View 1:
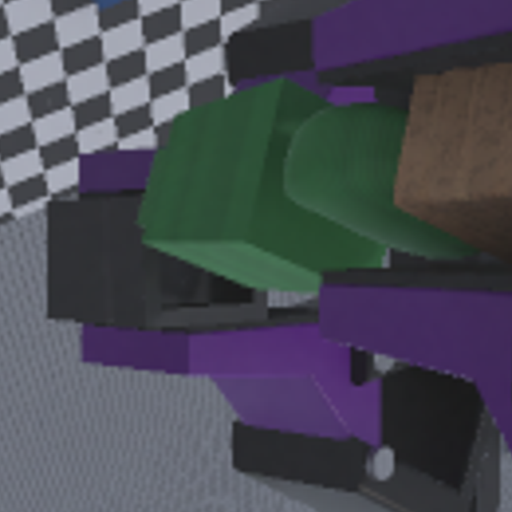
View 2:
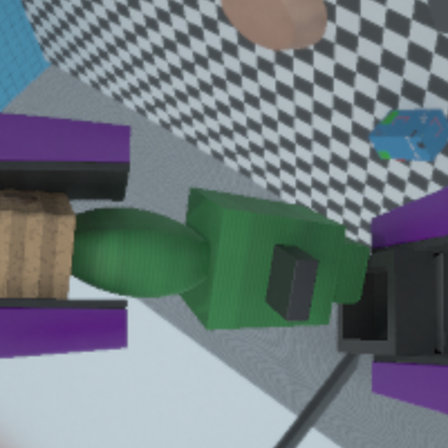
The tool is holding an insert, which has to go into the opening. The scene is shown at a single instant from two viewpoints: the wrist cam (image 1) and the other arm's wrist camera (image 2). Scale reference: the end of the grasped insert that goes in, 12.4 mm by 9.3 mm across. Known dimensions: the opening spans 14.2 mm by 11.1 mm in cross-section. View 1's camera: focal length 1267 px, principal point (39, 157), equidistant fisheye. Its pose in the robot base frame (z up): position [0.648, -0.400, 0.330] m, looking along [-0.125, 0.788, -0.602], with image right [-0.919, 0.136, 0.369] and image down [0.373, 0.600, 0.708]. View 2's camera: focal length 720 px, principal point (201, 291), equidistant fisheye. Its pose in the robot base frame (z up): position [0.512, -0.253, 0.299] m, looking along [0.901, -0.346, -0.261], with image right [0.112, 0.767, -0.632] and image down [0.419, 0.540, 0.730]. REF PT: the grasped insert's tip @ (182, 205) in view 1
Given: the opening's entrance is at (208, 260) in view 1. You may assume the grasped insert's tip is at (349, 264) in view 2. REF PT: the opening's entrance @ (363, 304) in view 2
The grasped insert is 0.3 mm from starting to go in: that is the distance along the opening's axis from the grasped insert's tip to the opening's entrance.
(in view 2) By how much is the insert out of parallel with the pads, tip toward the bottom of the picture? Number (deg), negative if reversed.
2
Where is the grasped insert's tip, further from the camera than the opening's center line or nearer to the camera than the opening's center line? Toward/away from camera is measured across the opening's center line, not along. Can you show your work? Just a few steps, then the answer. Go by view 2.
View 2: tip at (349, 264), opening at (363, 304)
View 1: tip at (182, 205), opening at (208, 260)
Let g be the gap along the axis, d the offset away from view 2's camera, and s the offset downward in view 2
s ≈ -6.2 mm
In view 2 it looks 2.4 mm out along the axis: 0.87 g + 0.49 d + 0.02 s = 2.4
In view 1 it looks -3.2 mm out along the axis: 0.61 g - 0.79 d - 0.03 s = -3.2
Solving: g = 0.3 mm, d = 4.5 mm
Answer: further
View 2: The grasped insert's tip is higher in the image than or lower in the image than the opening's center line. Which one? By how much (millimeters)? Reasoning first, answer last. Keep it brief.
Tip at (349, 264), opening at (363, 304)
Gap along the axis ≈ 0.3 mm
Pushed straight in, it lands at (351, 265)
Its miss has a component of 39.1 px toward the top of the picture
Scale that way ≈ 6.3 px/mm
Offset = 39.1 / 6.3 = 6.2 mm
Answer: higher, 6.2 mm
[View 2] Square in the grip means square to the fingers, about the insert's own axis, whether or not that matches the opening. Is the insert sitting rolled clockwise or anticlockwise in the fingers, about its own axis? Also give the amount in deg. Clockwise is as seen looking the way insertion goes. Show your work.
Across its tip, its midline runs from (344, 289) to (354, 240)
Square in the fingers, that would run from (349, 290) to (349, 239)
So it's rolled about 20° clockwise
Answer: clockwise, 20°
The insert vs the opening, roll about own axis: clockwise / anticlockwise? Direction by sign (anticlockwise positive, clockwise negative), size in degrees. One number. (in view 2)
-20
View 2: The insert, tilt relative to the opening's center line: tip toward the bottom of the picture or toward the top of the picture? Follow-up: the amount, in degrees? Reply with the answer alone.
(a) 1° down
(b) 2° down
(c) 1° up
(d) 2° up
b
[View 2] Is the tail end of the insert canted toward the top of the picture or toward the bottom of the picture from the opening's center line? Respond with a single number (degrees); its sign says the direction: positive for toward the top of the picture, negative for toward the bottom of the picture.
2
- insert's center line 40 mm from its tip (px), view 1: (436, 180)
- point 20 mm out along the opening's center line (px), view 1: (322, 261)
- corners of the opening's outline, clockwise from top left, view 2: (342, 272), (386, 265), (387, 340), (342, 339)
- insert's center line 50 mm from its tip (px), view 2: (32, 242)
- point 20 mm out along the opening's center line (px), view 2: (243, 302)
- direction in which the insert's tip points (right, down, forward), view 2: [0.96, 0.05, 0.29]
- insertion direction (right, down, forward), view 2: [0.96, 0.02, 0.29]
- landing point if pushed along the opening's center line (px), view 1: (180, 205)
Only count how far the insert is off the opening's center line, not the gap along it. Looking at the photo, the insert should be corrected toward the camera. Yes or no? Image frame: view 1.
No
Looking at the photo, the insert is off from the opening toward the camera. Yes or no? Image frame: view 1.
Yes
